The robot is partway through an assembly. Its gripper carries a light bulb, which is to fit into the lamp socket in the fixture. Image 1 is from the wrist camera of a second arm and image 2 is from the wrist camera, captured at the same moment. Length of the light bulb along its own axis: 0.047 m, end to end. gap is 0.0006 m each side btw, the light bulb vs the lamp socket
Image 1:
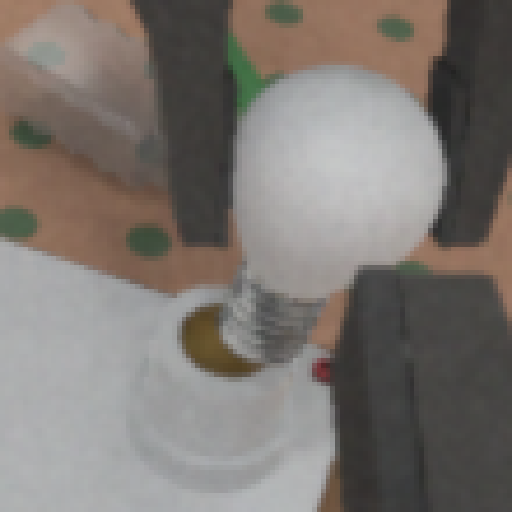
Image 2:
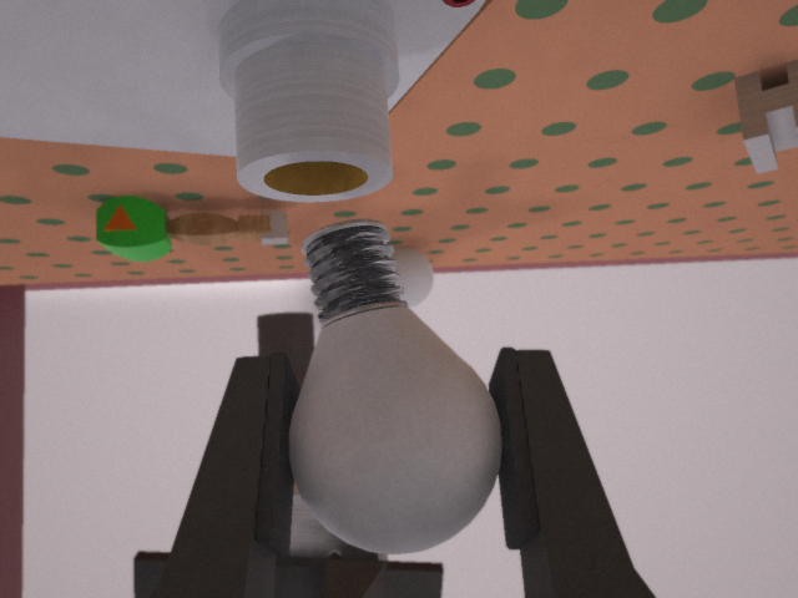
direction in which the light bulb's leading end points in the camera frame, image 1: [-0.28, 0.78, 0.56]
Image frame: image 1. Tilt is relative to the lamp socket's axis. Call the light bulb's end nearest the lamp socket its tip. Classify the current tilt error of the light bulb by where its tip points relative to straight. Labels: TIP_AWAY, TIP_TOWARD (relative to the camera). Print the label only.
TIP_TOWARD
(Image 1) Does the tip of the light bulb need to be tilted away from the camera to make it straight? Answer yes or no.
yes
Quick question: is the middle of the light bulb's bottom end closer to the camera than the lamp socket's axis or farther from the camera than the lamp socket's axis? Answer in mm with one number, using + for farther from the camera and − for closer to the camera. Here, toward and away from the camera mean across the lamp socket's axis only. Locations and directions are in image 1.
-4.0
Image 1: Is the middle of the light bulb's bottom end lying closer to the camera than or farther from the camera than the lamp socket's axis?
closer
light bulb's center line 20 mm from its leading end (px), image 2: (375,360)
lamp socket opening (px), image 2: (316,179)
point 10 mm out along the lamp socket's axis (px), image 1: (236,297)
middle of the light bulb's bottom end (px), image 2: (344,236)
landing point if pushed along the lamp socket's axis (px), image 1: (250,366)
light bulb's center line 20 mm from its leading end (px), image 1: (305,235)
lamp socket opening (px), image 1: (226,340)
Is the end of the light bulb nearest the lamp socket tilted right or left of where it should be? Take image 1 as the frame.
left
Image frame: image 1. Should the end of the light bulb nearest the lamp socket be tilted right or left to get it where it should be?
right
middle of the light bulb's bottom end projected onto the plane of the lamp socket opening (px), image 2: (341,189)
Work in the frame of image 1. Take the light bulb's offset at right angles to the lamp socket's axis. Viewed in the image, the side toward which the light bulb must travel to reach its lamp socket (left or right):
Left
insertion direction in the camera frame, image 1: [-0.11, 0.73, 0.67]
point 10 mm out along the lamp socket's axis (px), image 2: (320,246)
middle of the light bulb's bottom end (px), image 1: (259,334)
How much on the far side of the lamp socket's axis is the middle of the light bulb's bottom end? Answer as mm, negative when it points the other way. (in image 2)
4.9
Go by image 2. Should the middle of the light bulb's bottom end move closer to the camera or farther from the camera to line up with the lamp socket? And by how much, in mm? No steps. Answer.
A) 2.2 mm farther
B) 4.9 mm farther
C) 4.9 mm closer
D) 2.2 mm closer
C
